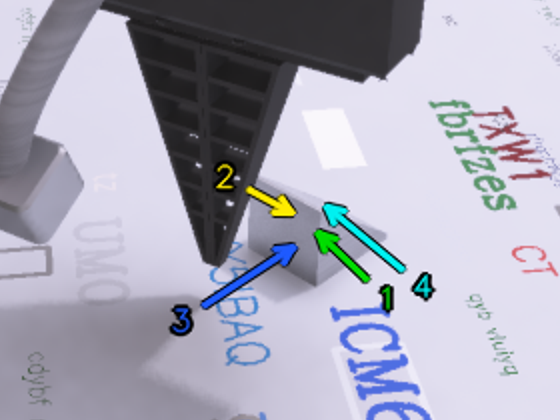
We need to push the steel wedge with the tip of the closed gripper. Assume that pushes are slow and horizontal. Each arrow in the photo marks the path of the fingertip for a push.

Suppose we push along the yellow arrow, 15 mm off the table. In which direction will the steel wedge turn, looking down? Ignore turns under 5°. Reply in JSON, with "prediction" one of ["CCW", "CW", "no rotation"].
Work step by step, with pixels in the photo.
The push goes from [249, 189] to [291, 212].
In the photo, it goes mostly right.
The center of mass is at [308, 225].
The push's line passes through the center of mass.
Pushing right, through the center of mass, slides it with almost no turn.
Answer: {"prediction": "no rotation"}
